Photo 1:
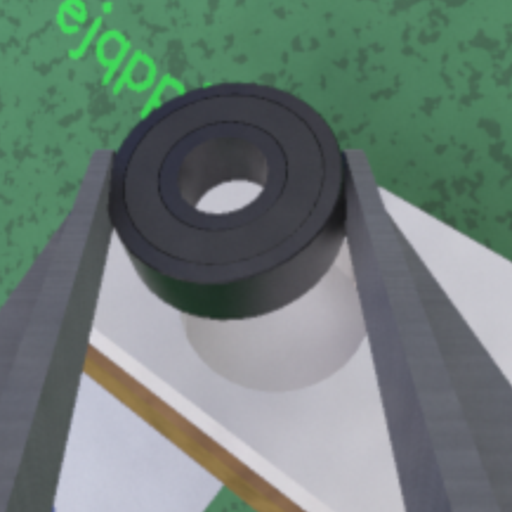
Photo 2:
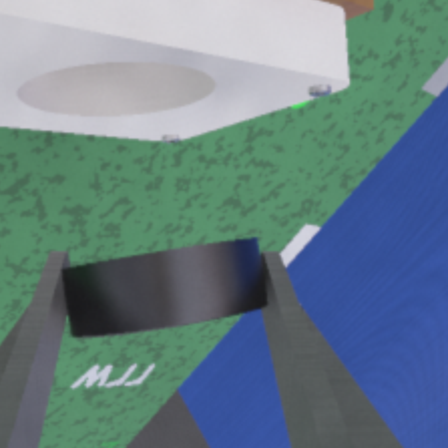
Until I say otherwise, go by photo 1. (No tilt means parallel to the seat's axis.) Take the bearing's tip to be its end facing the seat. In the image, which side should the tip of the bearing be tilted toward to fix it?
Left
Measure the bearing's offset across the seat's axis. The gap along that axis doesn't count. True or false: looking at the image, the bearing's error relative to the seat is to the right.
False
